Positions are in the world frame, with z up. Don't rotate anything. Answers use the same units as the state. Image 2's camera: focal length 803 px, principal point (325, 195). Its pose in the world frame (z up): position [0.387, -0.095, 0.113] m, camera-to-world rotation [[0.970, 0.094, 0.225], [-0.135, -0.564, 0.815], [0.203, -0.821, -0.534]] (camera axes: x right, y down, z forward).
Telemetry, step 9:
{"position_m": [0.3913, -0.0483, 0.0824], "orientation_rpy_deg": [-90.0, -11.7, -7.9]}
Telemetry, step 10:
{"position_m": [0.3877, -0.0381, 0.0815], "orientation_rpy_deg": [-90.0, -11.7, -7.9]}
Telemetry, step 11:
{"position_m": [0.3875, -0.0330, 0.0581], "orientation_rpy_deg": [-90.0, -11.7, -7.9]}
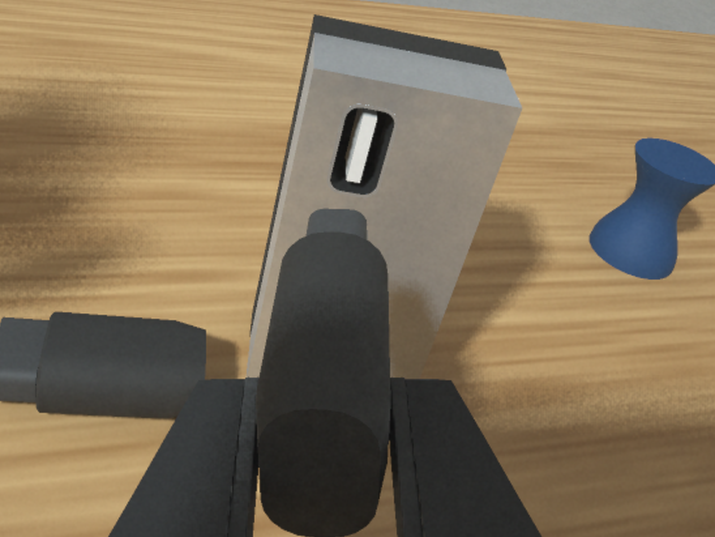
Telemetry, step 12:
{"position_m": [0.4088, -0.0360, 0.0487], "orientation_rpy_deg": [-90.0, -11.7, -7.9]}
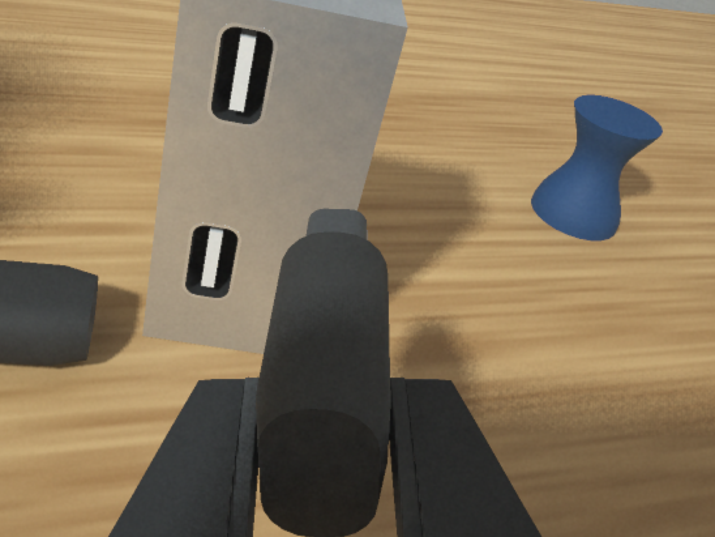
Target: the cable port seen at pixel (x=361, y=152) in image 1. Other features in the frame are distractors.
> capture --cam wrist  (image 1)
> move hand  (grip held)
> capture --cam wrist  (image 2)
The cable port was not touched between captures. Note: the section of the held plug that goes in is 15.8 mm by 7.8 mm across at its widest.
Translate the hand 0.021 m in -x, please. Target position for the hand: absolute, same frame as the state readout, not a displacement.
[0.3878, -0.0360, 0.0487]
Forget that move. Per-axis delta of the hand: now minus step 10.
[0.0211, 0.0021, -0.0328]
